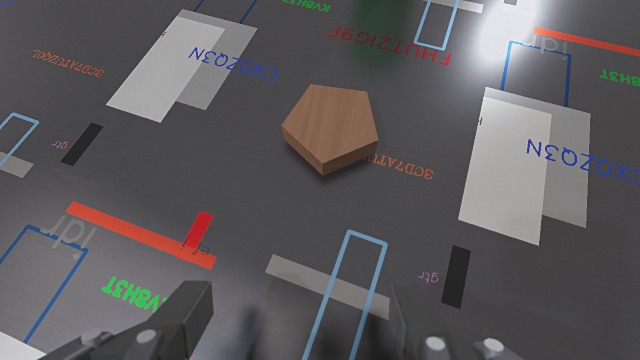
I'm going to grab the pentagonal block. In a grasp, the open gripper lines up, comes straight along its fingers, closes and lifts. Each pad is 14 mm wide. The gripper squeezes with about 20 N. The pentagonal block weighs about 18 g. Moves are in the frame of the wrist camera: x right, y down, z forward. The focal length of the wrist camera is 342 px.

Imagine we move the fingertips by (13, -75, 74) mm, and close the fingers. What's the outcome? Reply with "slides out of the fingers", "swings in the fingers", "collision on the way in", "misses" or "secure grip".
secure grip
